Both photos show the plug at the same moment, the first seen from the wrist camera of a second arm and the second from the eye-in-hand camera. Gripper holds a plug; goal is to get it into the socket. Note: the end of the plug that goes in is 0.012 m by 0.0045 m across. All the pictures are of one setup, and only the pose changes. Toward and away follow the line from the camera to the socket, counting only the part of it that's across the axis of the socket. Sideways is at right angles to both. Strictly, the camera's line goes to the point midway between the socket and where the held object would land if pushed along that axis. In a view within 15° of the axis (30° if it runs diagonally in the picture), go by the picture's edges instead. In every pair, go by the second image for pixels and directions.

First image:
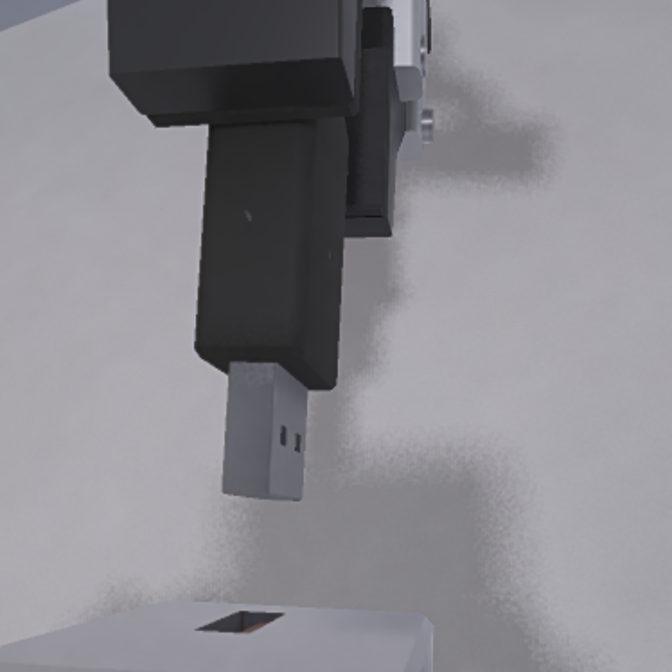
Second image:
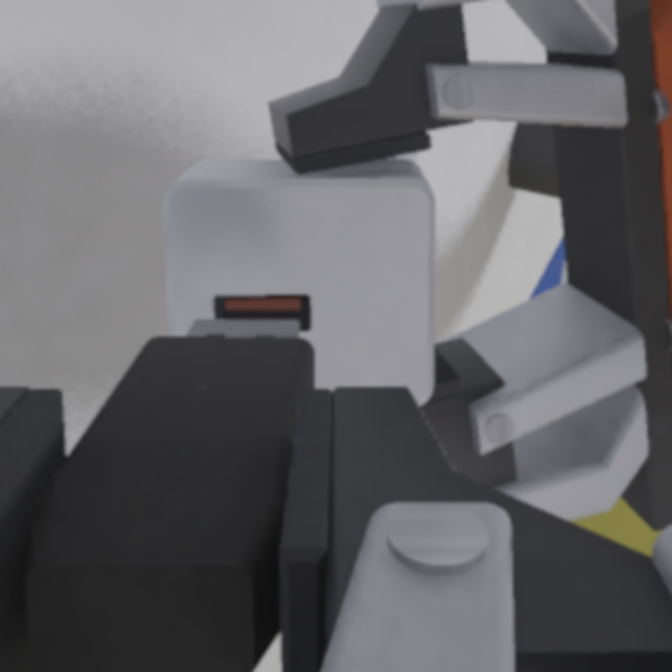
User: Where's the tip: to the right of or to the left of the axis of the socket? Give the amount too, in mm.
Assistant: 0.9 mm left
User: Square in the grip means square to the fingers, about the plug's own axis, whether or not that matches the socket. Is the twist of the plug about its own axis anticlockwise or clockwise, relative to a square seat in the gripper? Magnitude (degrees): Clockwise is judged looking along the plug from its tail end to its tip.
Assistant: 0°
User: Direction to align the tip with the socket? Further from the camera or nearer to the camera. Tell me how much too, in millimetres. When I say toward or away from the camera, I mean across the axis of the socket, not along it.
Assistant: 1.2 mm further

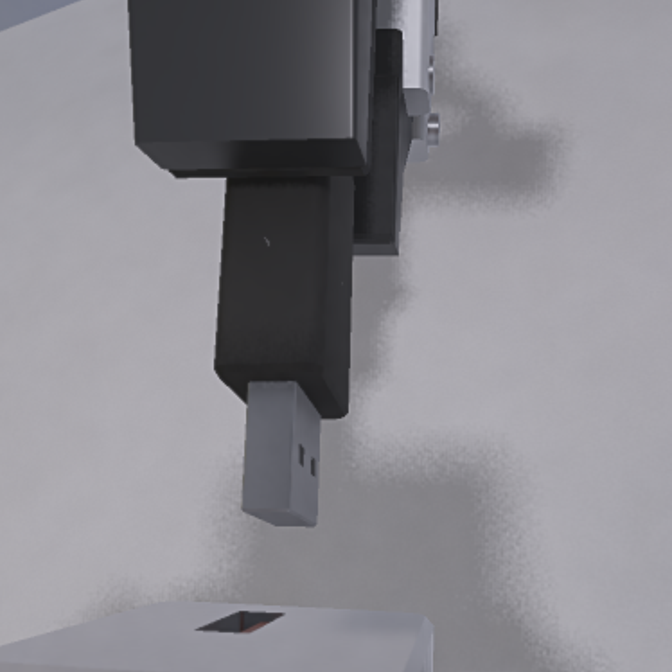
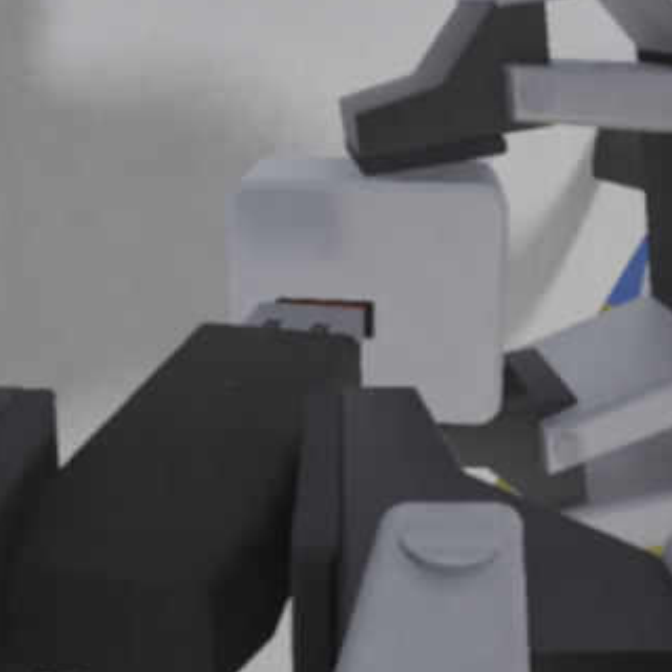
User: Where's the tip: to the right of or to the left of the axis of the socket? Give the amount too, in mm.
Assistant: 1.3 mm left
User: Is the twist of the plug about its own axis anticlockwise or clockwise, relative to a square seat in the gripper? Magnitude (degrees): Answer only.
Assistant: 1° anticlockwise
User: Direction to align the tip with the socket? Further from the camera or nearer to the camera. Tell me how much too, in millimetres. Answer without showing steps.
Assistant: 3.0 mm further

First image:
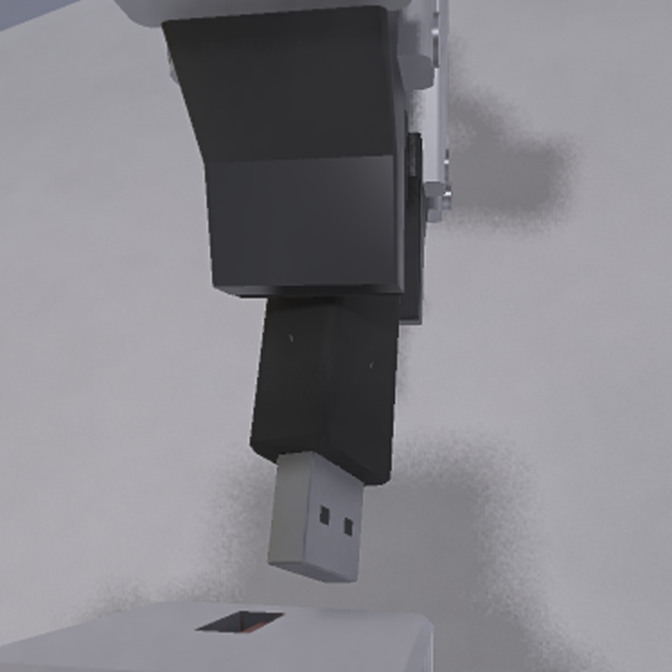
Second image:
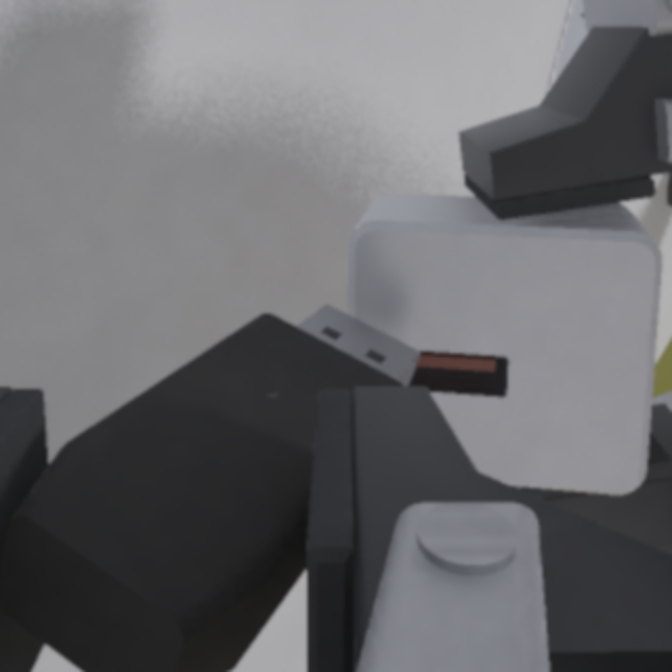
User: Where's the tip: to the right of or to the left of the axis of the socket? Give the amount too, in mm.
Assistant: 10.1 mm left
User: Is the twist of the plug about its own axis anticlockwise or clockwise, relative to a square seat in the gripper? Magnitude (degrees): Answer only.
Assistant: 19° clockwise
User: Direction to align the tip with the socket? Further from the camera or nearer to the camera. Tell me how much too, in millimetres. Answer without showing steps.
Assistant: 2.8 mm further

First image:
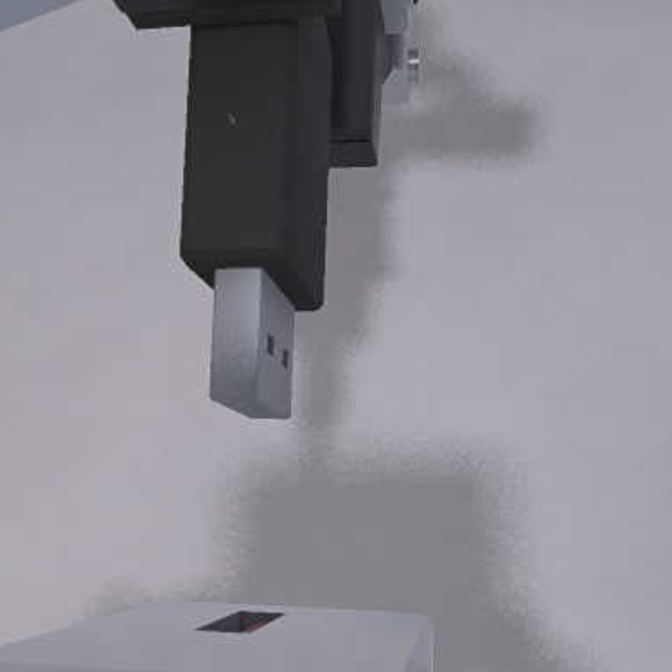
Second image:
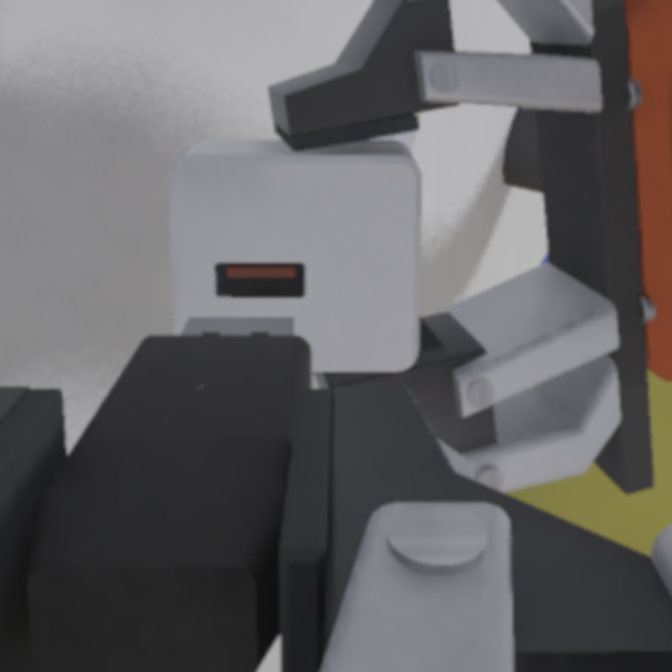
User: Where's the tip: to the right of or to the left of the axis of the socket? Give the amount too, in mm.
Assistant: 0.0 mm
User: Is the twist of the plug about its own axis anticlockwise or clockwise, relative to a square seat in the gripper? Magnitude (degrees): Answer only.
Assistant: 0°
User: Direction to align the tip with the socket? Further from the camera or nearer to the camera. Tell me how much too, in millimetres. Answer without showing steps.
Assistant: 0.0 mm

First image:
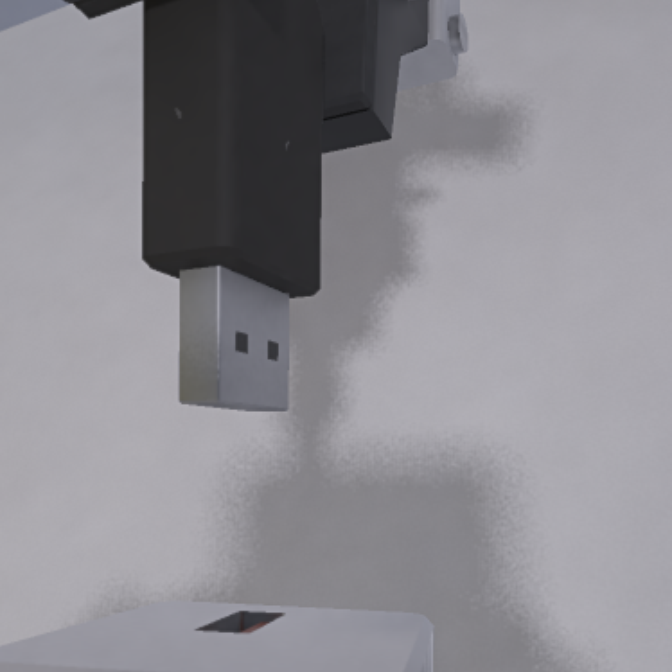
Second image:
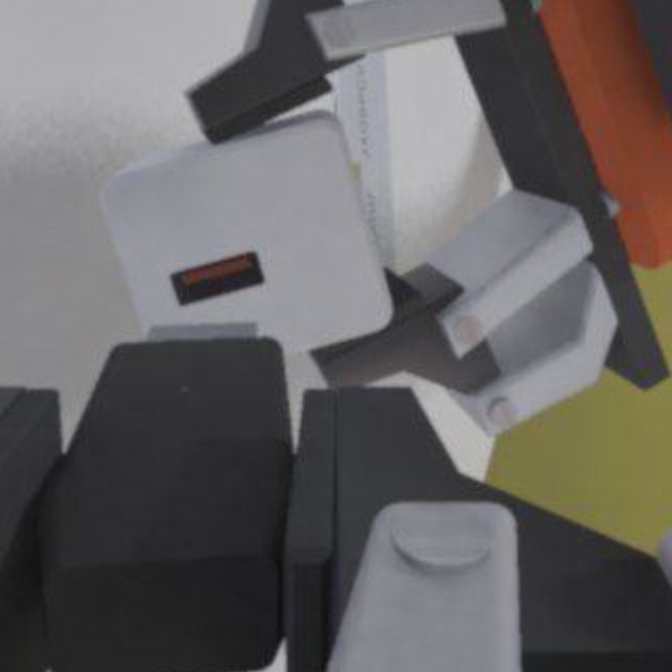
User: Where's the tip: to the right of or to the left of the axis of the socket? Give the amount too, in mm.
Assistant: 1.3 mm right
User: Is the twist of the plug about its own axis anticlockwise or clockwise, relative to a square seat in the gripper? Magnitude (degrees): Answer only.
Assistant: 0°
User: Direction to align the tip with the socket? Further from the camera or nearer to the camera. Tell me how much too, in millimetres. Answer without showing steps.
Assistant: 0.7 mm nearer

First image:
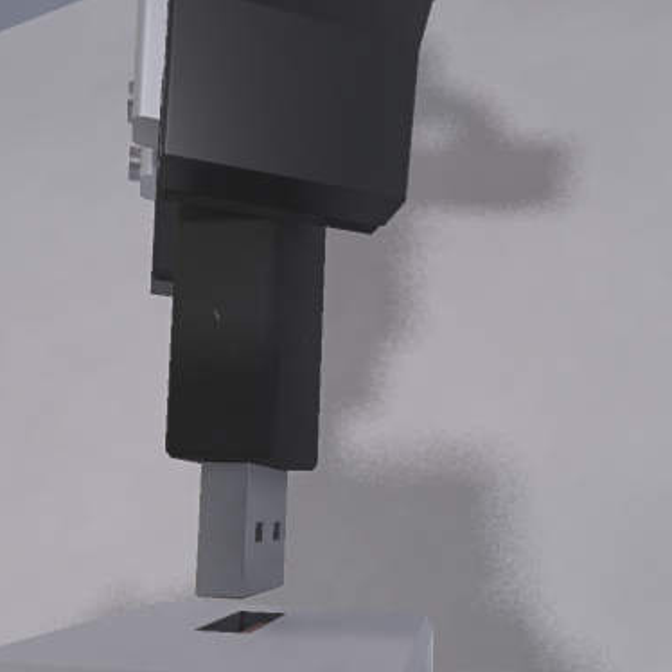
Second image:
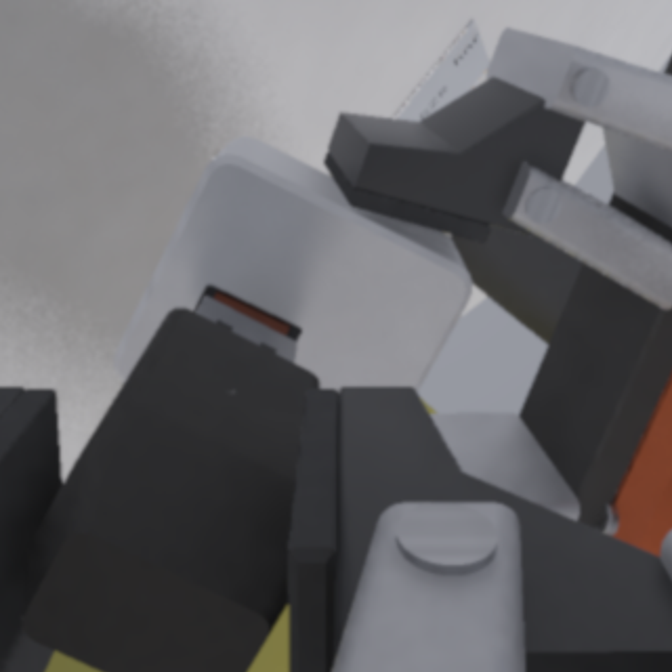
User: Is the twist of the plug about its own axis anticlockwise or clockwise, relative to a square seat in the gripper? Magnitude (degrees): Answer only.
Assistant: 29° clockwise
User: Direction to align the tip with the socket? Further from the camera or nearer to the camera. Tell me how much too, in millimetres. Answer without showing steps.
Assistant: 0.2 mm nearer
